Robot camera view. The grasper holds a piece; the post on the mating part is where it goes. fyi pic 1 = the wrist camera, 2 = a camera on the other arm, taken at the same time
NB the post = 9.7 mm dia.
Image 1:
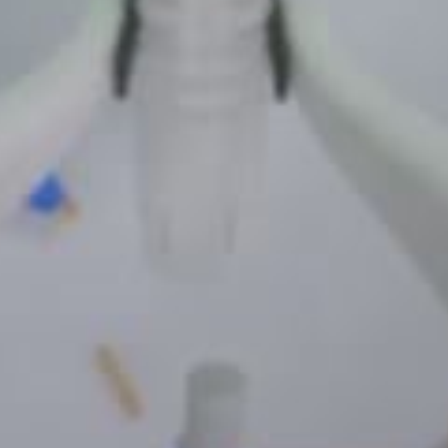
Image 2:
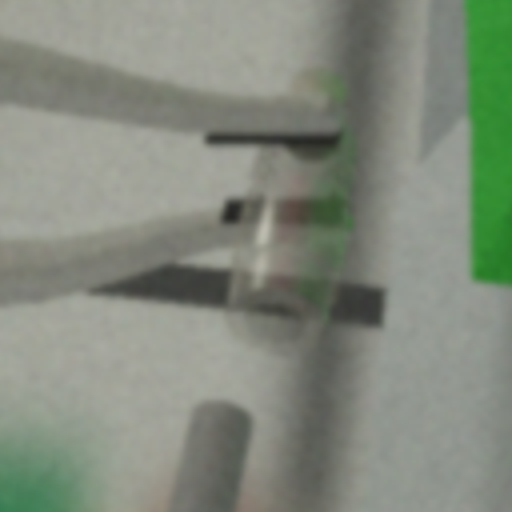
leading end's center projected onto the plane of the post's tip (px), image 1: x=191, y=362
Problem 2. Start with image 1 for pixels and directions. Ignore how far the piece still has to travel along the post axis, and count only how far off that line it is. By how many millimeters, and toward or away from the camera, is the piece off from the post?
4 mm away from the camera.
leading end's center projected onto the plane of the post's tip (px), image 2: x=253, y=436
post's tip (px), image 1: x=216, y=379
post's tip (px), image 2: x=222, y=419
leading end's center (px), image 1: x=196, y=254
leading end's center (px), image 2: x=275, y=323
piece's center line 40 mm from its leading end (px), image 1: x=202, y=21
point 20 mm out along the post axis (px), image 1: x=222, y=287
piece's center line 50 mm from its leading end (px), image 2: x=309, y=137
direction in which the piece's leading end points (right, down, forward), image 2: [-0.21, 0.76, -0.61]
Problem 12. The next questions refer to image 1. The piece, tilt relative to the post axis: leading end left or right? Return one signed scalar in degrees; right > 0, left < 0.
0.2
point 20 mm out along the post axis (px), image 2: x=243, y=320
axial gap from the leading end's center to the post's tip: 23 mm
